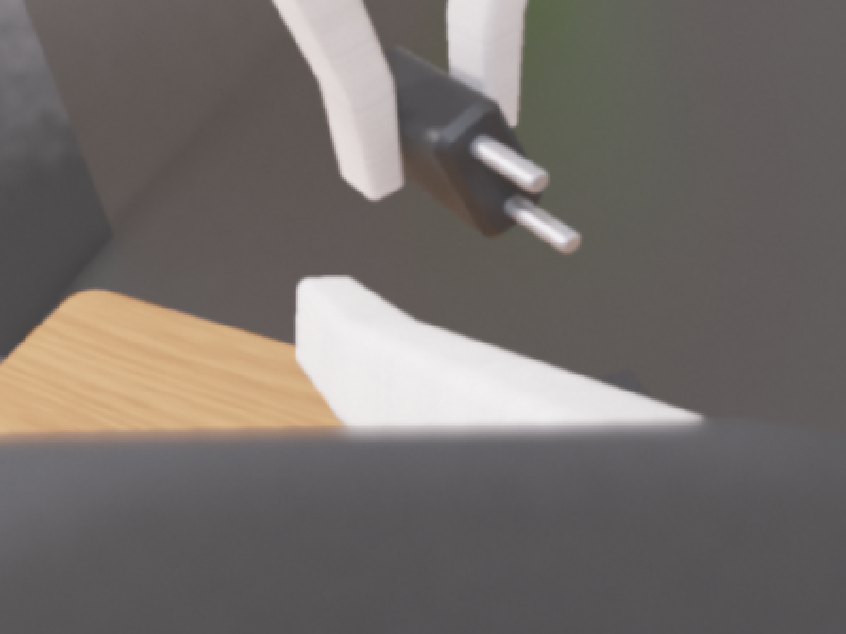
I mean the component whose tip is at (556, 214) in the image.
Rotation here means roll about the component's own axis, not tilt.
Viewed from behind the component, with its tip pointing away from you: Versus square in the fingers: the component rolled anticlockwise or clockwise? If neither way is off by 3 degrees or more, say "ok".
clockwise
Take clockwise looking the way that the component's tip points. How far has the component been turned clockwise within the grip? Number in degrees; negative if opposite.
18
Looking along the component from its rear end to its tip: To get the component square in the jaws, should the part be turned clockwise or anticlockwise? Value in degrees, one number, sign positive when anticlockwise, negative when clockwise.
18
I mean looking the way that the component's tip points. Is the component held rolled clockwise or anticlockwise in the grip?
clockwise
